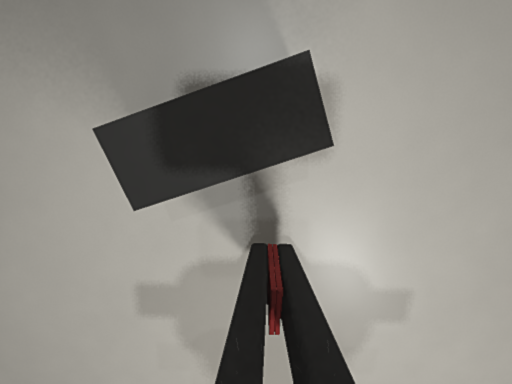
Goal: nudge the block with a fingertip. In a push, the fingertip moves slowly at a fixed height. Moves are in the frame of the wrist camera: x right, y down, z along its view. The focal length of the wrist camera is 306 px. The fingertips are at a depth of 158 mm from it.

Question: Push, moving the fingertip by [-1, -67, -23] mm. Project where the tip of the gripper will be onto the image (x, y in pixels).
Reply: [270, 122]

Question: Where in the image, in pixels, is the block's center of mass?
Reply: [221, 128]

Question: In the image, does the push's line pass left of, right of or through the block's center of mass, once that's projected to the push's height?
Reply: Right of it

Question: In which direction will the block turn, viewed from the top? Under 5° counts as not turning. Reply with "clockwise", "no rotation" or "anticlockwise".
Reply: anticlockwise
